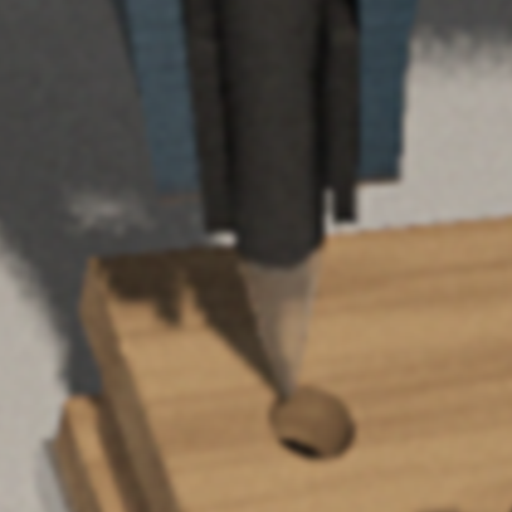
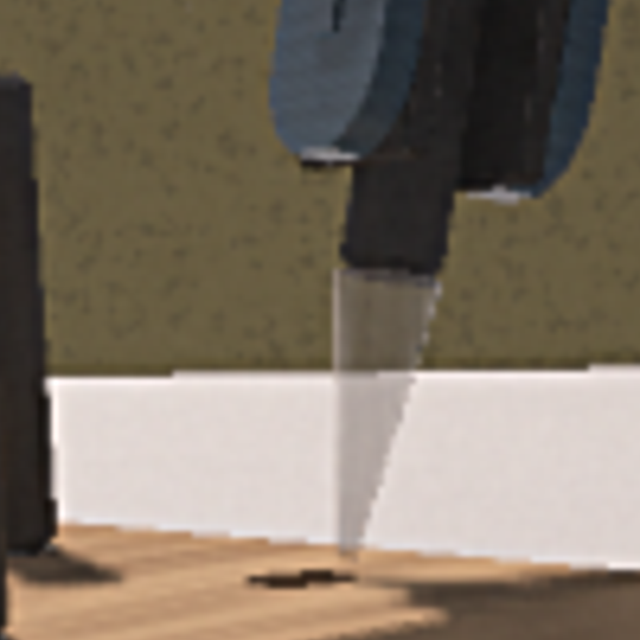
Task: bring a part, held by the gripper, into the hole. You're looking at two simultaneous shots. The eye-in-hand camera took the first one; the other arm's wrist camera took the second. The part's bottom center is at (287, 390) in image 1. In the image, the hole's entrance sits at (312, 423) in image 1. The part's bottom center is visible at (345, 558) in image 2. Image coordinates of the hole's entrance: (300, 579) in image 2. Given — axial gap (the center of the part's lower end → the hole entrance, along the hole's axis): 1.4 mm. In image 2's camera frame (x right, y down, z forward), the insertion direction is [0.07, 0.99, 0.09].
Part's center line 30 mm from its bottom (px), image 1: (274, 135)
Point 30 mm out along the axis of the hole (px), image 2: (276, 142)
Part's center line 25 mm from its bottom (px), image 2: (401, 200)
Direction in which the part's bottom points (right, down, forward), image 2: [-0.16, 0.99, -0.05]
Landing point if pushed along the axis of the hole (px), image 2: (346, 578)
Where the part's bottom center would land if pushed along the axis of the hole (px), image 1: (283, 400)
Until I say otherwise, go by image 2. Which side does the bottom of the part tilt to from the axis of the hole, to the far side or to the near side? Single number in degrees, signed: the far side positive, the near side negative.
-11
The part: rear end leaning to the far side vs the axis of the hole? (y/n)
Yes
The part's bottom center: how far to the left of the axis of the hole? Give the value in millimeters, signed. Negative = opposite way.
-3.1
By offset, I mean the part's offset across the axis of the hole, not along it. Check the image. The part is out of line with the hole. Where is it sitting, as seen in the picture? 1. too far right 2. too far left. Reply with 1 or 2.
1
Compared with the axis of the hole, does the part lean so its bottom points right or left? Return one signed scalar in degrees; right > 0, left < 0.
-12
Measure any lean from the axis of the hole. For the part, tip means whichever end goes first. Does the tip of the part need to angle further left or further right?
Further right
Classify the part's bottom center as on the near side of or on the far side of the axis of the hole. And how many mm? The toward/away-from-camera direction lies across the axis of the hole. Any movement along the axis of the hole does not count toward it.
Near side, 0.6 mm
